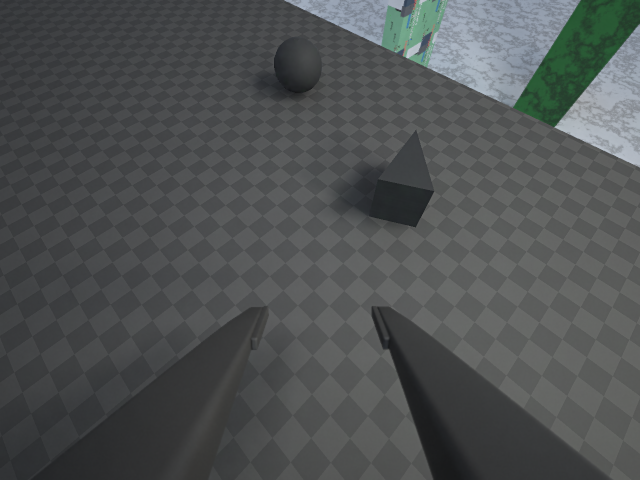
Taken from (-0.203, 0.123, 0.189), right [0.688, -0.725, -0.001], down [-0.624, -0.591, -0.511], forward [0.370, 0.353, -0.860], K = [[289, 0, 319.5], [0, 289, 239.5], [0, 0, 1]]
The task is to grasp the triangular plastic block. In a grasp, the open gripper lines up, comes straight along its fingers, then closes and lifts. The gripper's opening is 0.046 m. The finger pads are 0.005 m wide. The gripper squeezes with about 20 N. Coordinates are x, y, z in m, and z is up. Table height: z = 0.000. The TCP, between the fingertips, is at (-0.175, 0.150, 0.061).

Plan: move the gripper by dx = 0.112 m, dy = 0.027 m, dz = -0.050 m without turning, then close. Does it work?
Yes.

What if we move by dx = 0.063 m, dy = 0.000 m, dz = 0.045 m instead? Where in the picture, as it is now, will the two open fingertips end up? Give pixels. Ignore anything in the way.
(371, 161) and (488, 161)

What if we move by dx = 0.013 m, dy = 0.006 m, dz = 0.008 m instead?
(279, 275) and (381, 275)

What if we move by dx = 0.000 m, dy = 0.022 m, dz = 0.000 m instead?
(237, 279) and (334, 278)

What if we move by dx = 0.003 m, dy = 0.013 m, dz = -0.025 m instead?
(264, 303) and (349, 303)

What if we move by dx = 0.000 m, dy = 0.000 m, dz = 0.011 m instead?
(264, 302) and (375, 302)

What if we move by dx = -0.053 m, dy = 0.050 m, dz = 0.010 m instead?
(88, 312) and (200, 312)
